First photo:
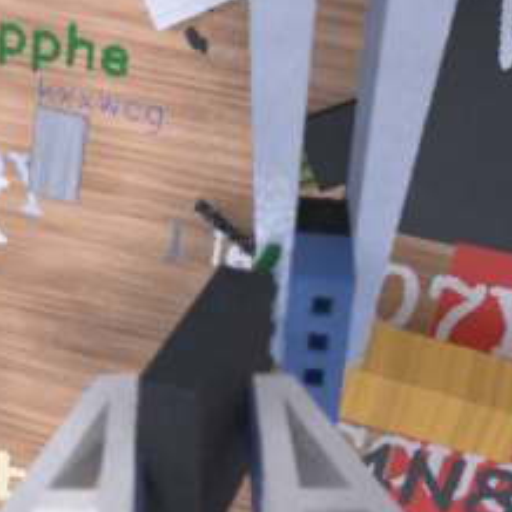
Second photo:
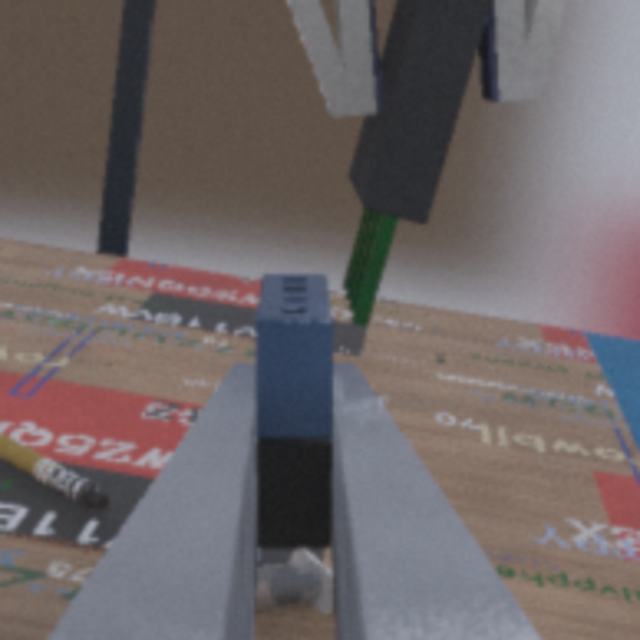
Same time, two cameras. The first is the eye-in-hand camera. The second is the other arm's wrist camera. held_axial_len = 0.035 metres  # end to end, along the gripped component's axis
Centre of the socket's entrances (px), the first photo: (315, 360)
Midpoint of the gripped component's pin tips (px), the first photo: (271, 307)
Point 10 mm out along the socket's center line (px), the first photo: (317, 407)
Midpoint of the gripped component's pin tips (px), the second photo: (353, 305)
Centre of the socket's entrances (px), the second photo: (294, 293)
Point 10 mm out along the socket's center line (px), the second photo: (294, 200)
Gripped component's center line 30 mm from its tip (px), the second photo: (437, 10)
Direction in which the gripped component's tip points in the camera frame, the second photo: [-0.26, 0.95, 0.17]
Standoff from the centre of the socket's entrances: 0.4 mm
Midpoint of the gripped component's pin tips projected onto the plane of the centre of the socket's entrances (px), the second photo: (353, 309)
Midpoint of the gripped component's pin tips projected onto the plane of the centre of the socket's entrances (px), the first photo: (271, 305)
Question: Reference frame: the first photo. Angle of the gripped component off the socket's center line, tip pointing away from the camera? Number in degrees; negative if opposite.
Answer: 1.3
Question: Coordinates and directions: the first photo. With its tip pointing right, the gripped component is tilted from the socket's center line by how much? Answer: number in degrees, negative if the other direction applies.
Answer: 14.9
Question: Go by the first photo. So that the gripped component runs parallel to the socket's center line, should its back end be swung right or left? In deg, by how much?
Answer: Right, 14.9°
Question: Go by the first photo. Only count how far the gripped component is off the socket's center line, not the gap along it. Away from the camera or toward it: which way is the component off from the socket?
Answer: toward
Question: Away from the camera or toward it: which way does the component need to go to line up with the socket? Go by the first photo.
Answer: away
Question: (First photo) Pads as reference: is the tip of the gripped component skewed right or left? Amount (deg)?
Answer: Right, 20.1°
